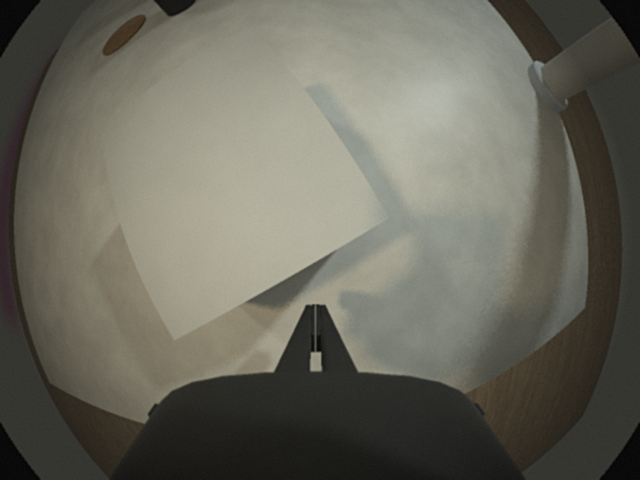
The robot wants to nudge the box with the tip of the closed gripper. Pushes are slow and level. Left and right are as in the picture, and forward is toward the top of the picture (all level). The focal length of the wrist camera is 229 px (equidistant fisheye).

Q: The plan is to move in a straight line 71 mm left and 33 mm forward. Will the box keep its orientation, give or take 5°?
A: No

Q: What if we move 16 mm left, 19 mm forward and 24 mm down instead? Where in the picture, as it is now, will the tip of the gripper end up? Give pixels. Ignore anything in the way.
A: [291, 275]

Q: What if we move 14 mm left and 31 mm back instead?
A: [294, 356]

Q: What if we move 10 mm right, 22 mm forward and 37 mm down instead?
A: [328, 267]

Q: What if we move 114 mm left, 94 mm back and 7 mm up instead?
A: [176, 409]
